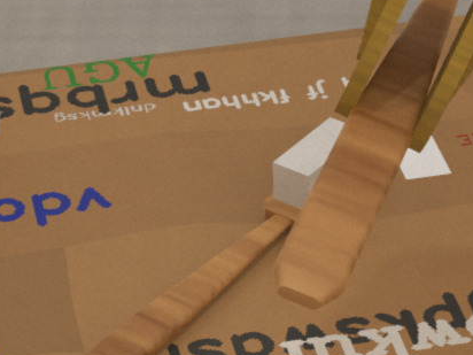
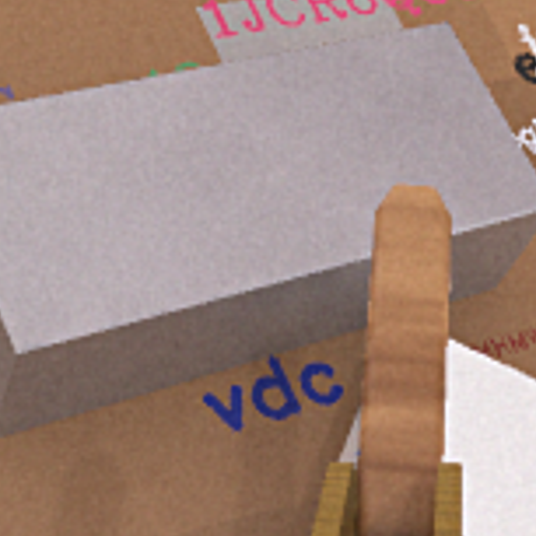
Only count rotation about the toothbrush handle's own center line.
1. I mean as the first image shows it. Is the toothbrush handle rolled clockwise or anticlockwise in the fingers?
Anticlockwise

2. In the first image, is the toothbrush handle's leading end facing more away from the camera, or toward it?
Toward
